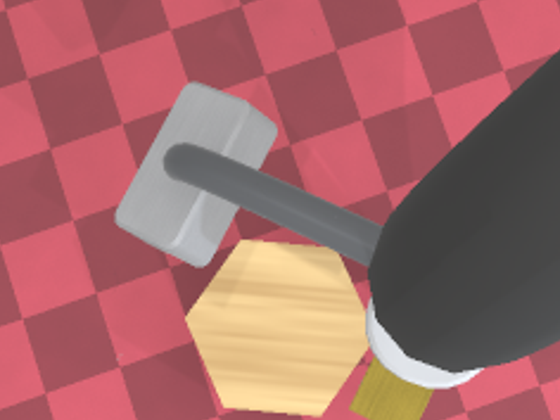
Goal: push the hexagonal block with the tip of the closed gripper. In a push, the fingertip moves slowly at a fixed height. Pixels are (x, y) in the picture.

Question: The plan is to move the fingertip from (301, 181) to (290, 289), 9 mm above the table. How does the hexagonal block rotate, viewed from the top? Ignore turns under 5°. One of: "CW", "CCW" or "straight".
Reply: straight
